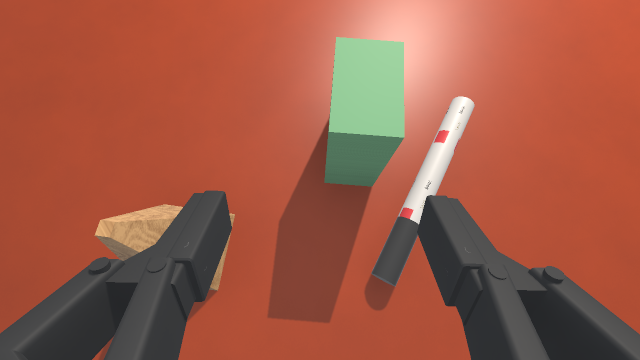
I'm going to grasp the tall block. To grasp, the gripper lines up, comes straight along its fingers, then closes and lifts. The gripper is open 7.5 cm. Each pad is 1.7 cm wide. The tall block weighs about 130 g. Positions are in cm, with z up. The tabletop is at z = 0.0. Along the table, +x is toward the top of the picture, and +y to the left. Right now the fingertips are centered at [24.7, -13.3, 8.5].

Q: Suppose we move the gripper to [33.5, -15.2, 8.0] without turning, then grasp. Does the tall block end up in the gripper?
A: Yes

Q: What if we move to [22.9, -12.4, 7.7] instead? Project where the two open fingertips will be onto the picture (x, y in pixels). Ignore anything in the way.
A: [208, 259] and [397, 263]

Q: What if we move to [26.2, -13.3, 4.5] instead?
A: [252, 197] and [393, 200]
